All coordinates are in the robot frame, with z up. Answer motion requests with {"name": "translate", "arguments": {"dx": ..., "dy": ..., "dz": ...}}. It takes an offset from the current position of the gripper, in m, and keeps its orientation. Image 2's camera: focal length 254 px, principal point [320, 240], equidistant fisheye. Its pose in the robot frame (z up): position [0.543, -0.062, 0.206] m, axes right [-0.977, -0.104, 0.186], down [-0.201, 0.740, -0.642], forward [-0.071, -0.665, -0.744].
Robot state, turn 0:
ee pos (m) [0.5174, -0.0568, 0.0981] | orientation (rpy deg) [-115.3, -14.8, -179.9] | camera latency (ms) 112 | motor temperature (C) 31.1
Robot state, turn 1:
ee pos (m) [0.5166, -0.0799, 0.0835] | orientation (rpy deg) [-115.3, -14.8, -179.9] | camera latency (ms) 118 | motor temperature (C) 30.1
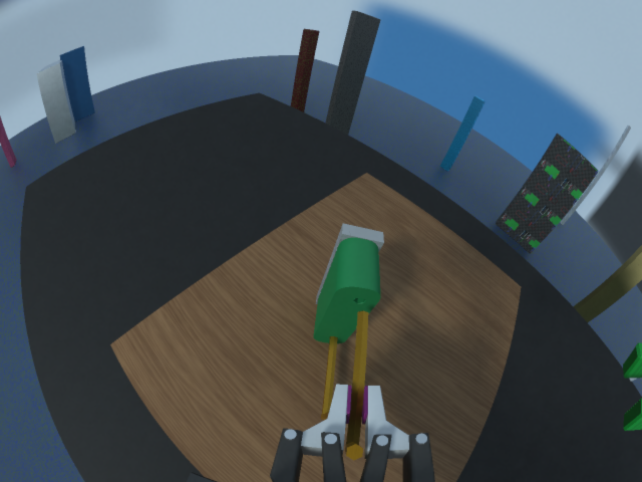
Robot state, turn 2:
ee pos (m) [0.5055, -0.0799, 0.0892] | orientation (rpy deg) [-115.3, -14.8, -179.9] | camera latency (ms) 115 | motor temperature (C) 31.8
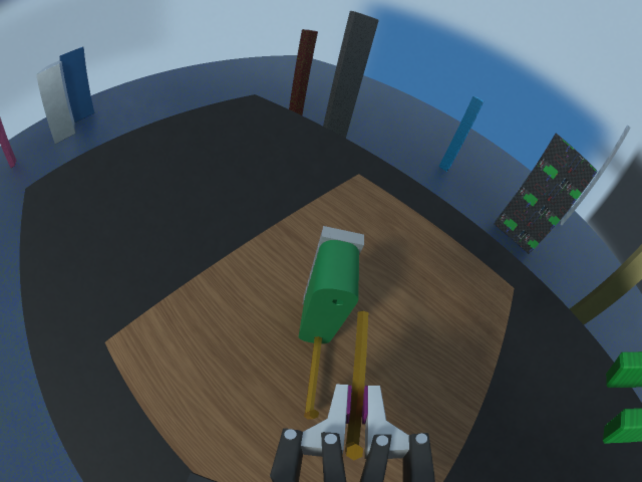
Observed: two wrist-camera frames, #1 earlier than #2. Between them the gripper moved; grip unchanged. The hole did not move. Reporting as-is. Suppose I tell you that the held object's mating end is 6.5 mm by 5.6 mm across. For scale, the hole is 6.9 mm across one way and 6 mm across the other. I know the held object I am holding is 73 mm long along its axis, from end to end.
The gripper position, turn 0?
[0.5174, -0.0568, 0.0981]
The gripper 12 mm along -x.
{"name": "translate", "arguments": {"dx": -0.0120, "dy": 0.0000, "dz": 0.0000}}
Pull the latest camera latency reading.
115 ms
